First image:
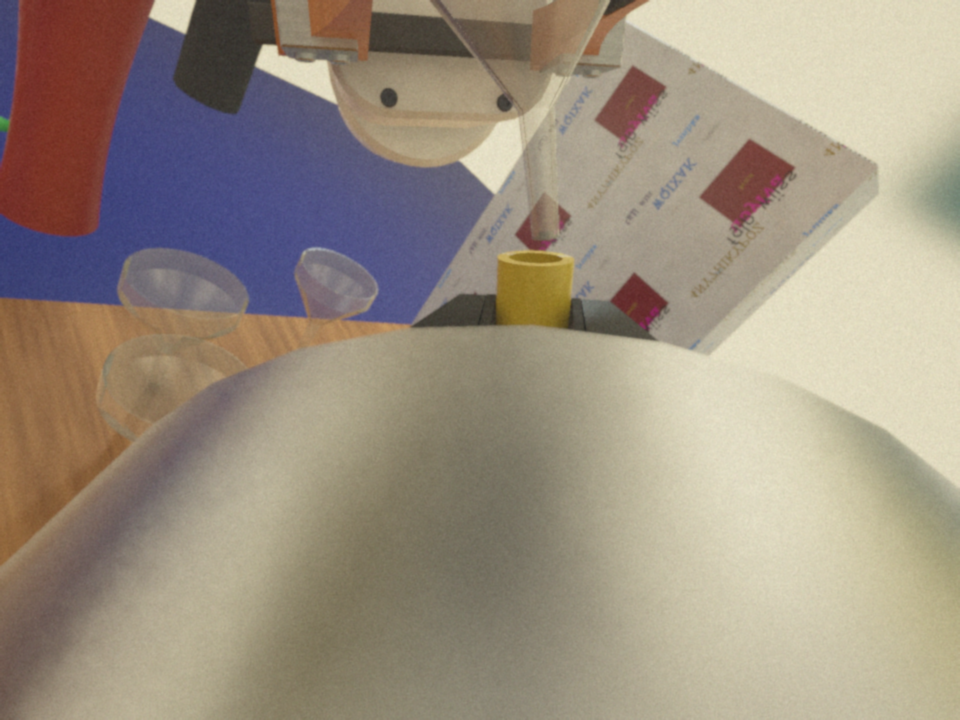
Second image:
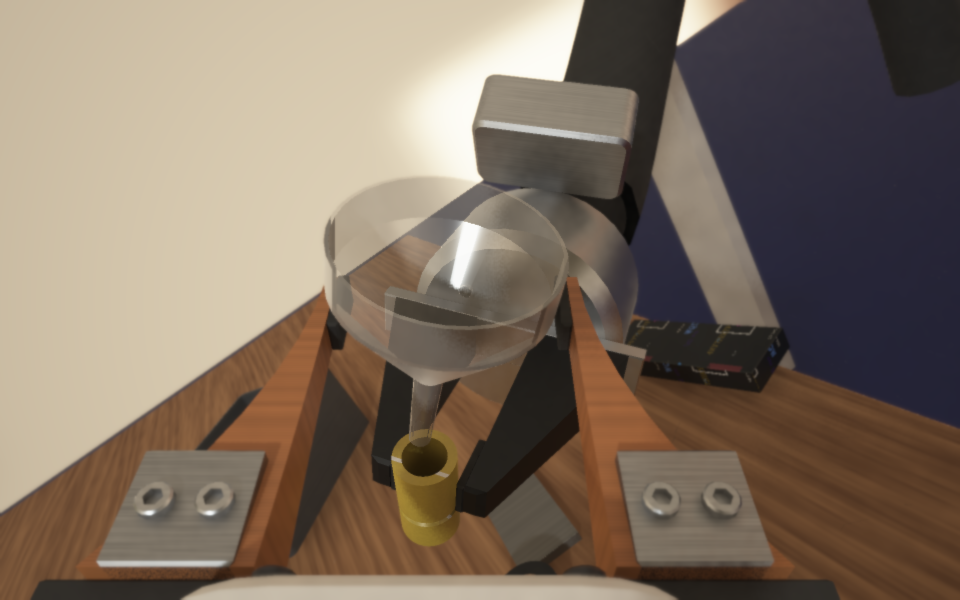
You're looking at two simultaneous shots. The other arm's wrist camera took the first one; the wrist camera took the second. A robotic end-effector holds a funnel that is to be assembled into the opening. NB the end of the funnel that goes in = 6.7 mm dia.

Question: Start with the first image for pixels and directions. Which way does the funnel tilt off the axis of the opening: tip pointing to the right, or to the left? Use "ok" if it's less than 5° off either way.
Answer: Right
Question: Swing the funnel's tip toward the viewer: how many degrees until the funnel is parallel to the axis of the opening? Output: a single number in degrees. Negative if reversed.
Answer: 3.0
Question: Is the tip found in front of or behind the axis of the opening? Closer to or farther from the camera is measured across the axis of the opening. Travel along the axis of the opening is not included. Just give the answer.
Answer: In front
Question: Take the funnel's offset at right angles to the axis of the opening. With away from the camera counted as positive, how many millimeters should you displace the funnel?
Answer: 1.8 mm
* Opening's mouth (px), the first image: (535, 257)
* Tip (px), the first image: (545, 237)
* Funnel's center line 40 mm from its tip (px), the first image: (528, 3)
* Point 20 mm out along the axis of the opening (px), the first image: (541, 156)
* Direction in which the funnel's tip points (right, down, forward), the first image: [0.13, 0.90, 0.42]
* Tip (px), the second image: (419, 437)
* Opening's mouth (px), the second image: (424, 456)
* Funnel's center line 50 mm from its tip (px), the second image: (442, 284)
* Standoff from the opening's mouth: 4.7 mm
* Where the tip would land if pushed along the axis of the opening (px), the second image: (421, 448)
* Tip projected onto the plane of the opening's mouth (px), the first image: (544, 259)
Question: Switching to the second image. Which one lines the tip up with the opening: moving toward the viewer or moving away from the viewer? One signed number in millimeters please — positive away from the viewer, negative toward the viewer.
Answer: -2.5
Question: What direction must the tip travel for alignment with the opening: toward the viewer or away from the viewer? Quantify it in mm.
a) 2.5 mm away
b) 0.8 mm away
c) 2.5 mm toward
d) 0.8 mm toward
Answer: c
